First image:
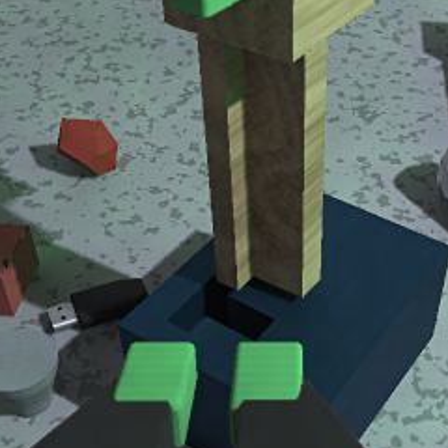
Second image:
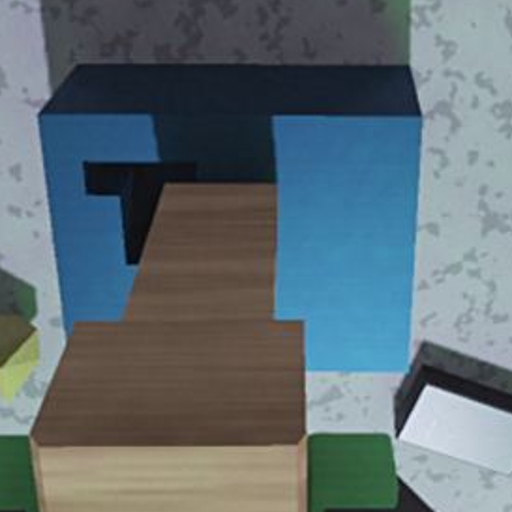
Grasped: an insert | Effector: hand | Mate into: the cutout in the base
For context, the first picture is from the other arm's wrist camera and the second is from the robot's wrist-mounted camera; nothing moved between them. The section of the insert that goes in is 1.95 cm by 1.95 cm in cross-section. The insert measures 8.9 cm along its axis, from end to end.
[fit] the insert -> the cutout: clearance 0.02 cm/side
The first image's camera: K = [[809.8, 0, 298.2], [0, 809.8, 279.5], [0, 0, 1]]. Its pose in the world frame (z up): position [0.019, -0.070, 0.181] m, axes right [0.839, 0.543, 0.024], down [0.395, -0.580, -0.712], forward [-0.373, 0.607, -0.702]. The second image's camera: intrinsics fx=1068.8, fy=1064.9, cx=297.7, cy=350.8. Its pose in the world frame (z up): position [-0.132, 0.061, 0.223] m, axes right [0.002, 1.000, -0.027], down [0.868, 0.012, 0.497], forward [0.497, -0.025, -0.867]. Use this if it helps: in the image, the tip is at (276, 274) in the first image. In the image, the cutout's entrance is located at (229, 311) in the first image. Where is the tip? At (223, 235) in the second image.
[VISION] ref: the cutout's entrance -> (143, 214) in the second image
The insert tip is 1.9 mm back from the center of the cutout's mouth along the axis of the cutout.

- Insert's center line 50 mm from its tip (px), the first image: (272, 78)
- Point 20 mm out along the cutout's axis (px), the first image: (225, 245)
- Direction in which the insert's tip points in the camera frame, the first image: [-0.01, 0.75, 0.66]
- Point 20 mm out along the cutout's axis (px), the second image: (124, 262)
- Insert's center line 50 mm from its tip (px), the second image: (202, 368)
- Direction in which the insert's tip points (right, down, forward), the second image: [-0.01, -0.46, 0.89]
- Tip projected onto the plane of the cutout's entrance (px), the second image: (224, 231)
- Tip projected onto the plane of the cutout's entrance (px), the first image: (276, 280)

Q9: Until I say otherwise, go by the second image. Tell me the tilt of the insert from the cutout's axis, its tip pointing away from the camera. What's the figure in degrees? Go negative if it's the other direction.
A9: 2.9

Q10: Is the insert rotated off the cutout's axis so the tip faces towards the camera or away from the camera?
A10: Away

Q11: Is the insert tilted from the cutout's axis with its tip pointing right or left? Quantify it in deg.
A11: Left, 1.0°
